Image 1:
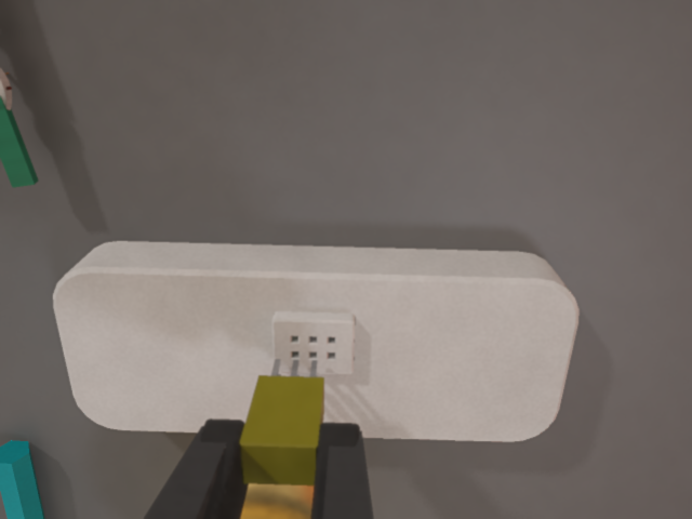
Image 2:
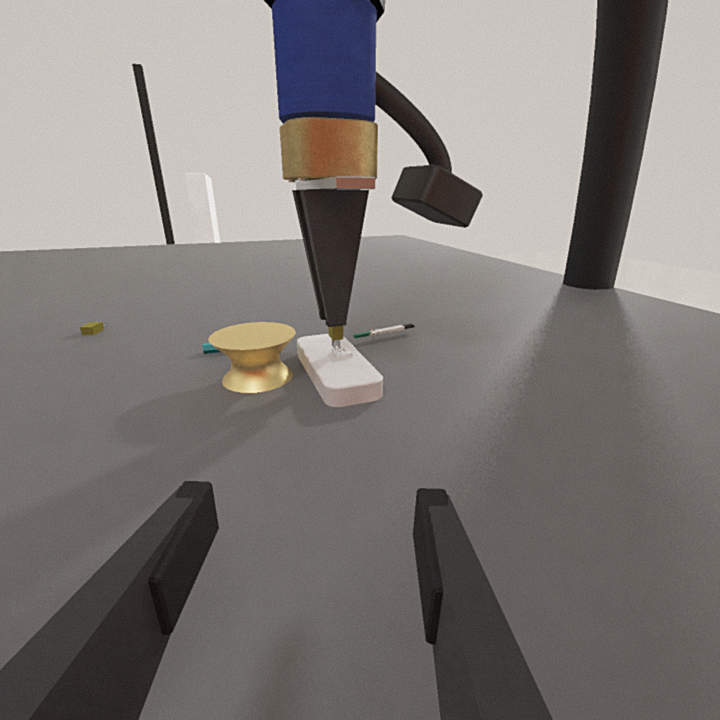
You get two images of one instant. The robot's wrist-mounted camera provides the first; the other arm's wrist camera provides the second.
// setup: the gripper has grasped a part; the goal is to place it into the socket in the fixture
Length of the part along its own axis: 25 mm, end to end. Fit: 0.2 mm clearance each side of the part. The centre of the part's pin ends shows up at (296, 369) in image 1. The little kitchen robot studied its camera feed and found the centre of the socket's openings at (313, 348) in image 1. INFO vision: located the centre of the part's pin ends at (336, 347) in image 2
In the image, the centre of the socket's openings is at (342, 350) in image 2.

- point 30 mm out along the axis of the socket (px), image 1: (297, 465)
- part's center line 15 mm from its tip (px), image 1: (287, 421)
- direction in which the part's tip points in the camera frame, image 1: [0.02, -0.40, 0.92]
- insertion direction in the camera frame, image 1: [0.02, -0.41, 0.91]
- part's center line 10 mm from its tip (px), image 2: (335, 334)
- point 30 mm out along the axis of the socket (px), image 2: (340, 310)
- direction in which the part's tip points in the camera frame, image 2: [0.00, 0.92, 0.39]
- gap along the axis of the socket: 2 mm
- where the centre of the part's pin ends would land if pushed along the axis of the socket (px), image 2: (336, 350)
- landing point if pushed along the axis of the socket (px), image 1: (297, 363)

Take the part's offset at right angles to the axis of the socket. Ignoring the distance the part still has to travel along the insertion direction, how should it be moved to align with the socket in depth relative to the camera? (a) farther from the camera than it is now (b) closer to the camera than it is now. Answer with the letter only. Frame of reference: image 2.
b

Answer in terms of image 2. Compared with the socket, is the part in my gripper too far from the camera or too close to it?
It's too far from the camera.

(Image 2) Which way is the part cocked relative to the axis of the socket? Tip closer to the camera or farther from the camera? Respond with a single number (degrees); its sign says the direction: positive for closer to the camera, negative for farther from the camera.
0

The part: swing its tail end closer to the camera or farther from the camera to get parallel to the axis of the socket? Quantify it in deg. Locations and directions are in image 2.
0°

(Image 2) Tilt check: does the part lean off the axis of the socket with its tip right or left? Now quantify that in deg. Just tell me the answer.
1° left

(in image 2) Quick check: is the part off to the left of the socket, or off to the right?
It's off to the left.

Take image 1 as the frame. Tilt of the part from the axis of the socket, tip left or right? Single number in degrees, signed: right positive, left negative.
0
